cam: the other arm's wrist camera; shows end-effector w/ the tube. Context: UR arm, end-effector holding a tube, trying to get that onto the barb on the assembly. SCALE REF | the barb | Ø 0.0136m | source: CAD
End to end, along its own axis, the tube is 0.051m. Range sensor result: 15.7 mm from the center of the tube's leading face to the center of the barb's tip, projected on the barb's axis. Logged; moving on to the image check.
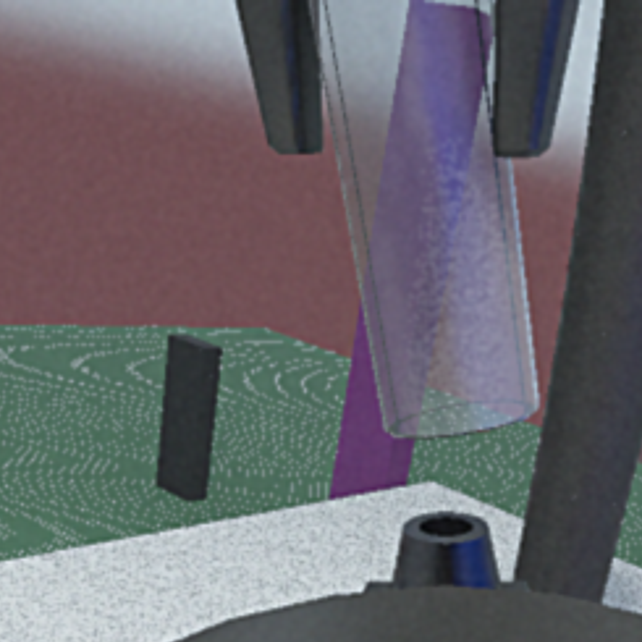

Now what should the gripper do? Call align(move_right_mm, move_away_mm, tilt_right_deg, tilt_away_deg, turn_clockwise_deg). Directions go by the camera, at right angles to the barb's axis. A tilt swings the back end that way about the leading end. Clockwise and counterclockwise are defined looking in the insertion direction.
align(-1.8, 8.5, 9, -3, 0)

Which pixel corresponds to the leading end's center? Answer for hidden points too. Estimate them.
(461, 418)

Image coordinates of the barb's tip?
(446, 526)

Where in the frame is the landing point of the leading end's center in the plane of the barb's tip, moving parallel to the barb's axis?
(460, 553)

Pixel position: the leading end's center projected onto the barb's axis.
(446, 398)

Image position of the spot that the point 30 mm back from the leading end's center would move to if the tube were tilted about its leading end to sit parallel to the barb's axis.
(464, 101)
